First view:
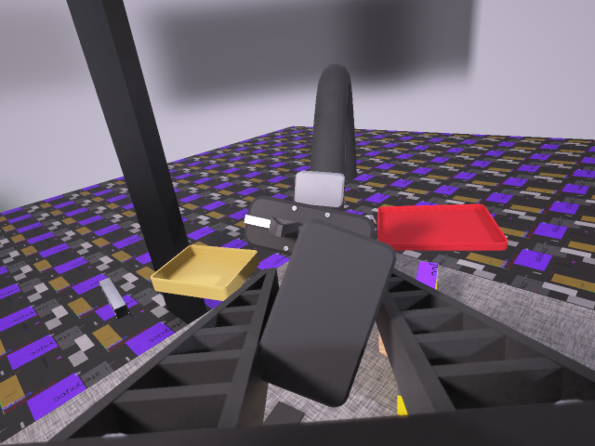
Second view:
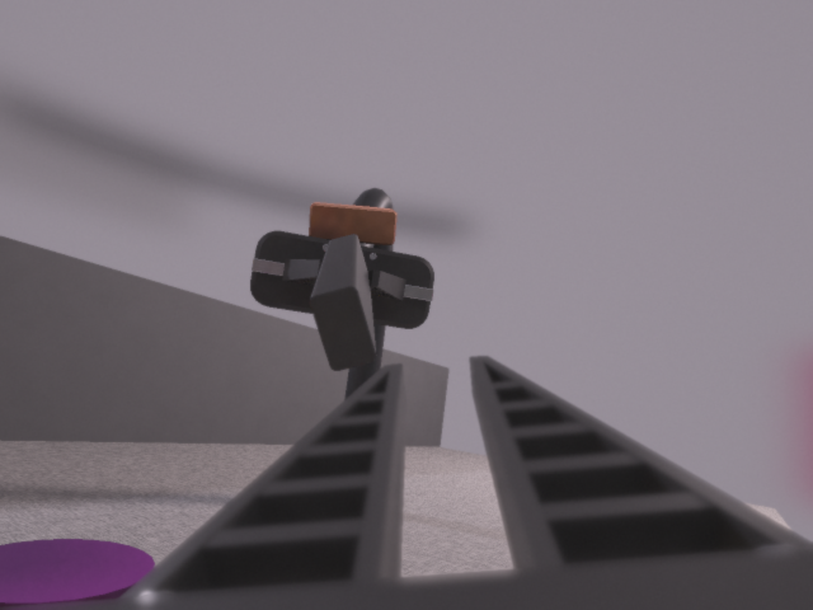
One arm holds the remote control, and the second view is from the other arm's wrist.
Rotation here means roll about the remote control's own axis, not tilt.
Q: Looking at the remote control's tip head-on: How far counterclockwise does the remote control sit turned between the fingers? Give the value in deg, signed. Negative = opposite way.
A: 25
